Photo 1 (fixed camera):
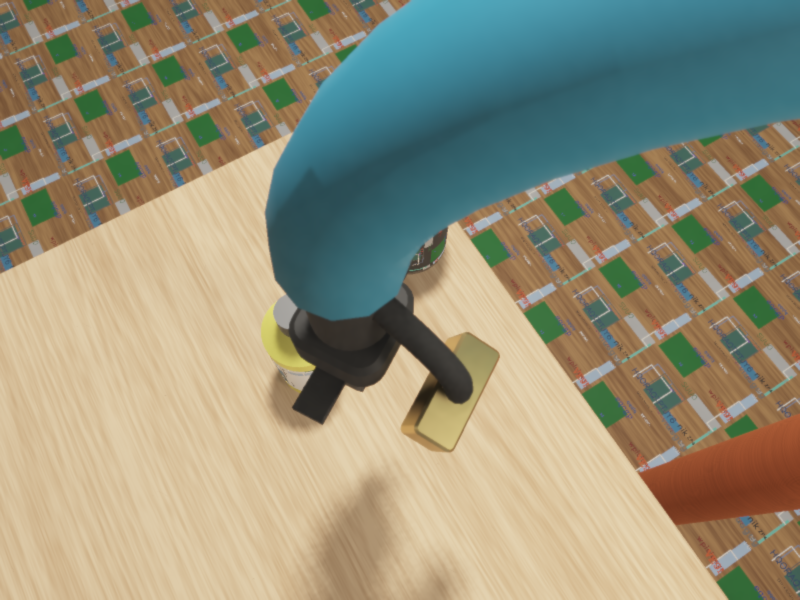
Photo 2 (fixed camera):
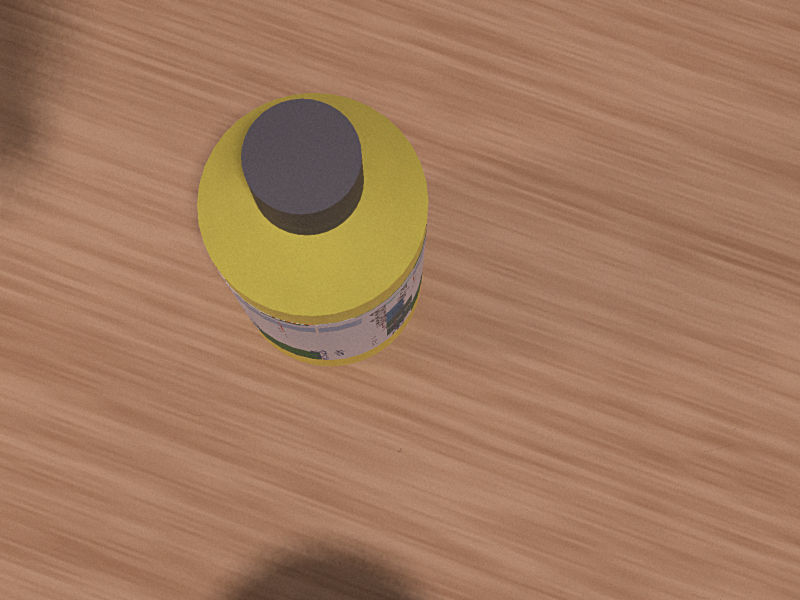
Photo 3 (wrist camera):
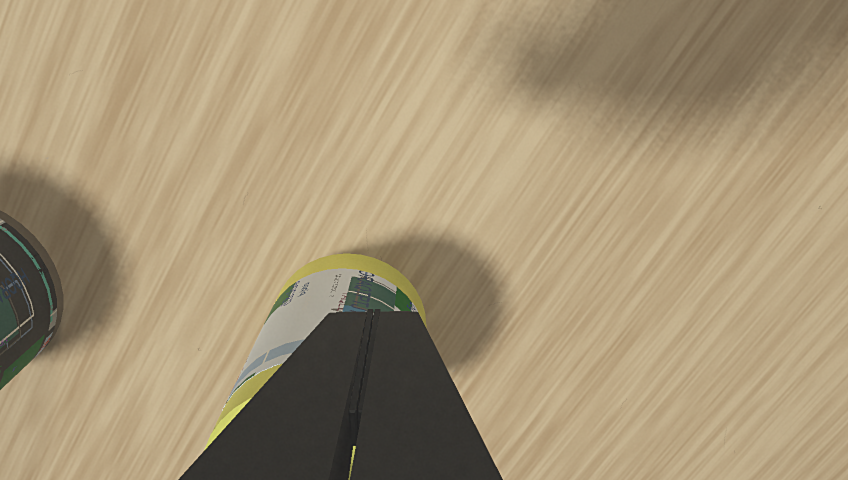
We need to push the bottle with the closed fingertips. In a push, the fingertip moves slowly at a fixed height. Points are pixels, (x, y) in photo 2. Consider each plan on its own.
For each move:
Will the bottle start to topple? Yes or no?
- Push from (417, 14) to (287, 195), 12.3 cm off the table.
Yes
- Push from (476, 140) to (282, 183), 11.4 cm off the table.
Yes
